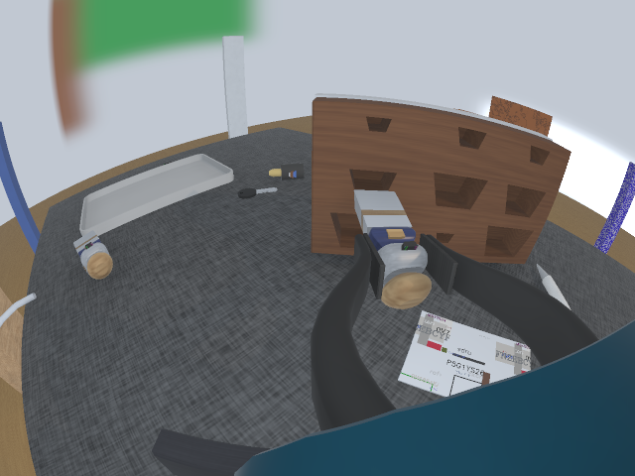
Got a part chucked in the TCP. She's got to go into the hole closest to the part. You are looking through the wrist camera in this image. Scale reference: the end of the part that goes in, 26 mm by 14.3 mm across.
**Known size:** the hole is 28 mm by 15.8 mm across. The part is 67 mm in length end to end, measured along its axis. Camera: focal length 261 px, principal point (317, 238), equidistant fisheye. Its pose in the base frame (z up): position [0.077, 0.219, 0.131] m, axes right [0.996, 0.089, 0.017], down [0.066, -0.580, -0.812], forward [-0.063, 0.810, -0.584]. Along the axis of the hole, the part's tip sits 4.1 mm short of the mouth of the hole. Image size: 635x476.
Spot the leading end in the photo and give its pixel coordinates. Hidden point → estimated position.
(371, 199)
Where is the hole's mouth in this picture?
(371, 183)
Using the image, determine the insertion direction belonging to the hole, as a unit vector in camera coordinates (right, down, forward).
[0.09, -0.58, 0.81]
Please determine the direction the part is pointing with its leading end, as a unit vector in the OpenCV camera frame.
[-0.16, -0.78, 0.60]
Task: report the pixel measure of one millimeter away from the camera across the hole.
1.6
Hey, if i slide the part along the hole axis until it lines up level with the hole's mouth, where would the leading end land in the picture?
(370, 196)
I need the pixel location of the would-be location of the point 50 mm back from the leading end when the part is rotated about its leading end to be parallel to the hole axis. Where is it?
(380, 252)
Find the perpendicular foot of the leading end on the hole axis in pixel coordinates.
(372, 186)
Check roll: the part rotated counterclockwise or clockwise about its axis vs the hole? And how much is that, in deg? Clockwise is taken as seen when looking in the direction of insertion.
Clockwise, 7°
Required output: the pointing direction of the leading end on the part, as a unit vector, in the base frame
[-0.24, 0.93, 0.28]
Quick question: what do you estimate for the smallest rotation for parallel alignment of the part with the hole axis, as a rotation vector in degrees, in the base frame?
[-16, 0, -14]
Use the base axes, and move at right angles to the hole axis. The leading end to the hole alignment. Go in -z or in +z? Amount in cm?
+z, 0.84 cm
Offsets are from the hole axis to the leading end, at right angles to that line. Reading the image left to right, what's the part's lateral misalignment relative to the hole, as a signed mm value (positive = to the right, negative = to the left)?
-2.5 mm
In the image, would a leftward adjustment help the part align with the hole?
No
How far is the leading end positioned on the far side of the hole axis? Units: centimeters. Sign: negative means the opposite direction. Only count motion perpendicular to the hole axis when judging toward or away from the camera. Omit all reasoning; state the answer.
0.81
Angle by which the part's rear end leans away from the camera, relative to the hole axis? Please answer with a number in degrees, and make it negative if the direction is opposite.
20
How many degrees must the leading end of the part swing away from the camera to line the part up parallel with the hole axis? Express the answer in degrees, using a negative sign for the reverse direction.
20
